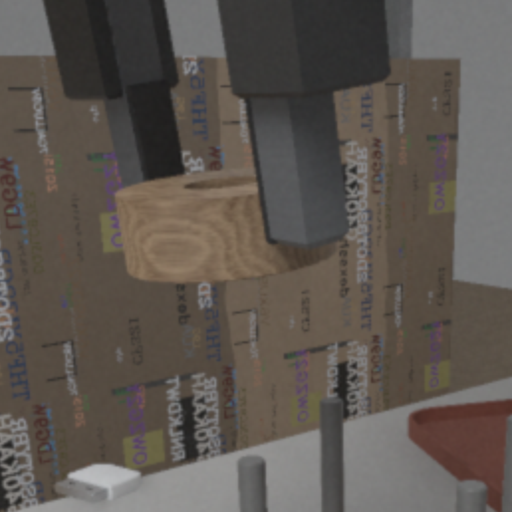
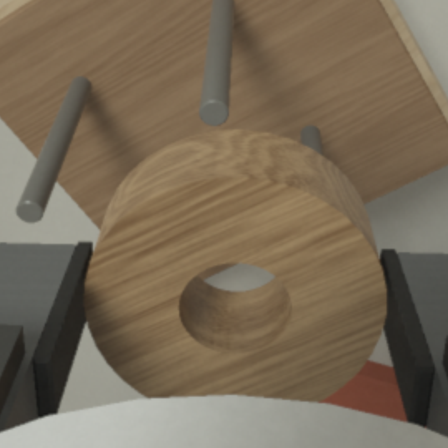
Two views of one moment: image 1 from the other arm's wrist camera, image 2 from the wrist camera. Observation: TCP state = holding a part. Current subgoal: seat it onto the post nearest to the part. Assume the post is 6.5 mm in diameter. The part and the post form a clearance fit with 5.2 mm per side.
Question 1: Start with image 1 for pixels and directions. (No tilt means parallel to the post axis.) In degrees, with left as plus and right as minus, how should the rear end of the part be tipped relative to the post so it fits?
-4°
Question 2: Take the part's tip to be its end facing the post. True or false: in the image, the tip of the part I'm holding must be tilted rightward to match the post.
False
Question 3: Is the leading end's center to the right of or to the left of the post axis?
left
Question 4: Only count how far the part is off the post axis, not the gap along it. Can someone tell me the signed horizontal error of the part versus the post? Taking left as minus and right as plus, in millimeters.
-2 mm
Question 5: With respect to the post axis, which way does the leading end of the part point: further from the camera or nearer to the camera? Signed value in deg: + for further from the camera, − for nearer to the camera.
3
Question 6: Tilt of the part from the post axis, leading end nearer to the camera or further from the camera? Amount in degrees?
3° further
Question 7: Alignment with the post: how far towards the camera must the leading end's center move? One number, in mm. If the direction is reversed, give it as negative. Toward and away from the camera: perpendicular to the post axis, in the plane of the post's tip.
6
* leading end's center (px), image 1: (233, 258)
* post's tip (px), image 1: (251, 459)
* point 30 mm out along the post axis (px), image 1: (244, 327)
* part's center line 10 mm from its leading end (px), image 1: (227, 210)
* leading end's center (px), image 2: (236, 250)
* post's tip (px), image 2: (213, 113)
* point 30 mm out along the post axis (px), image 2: (207, 195)
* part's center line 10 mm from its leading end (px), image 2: (235, 287)
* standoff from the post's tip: 44 mm
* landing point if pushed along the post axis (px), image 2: (240, 120)
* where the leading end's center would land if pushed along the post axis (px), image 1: (243, 451)
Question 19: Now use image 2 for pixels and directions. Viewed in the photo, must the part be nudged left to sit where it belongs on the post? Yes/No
Yes
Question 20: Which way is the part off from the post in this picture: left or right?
right
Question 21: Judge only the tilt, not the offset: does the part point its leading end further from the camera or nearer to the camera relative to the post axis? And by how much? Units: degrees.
5° further
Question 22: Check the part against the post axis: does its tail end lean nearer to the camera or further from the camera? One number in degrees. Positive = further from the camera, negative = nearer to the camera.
-5
